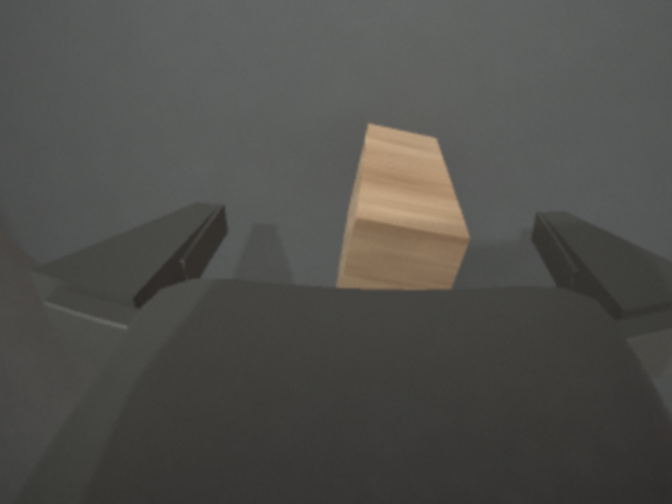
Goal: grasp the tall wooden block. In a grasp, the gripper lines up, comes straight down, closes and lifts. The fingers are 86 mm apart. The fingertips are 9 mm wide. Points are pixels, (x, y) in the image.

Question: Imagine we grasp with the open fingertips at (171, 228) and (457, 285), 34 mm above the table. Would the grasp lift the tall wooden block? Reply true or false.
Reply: false
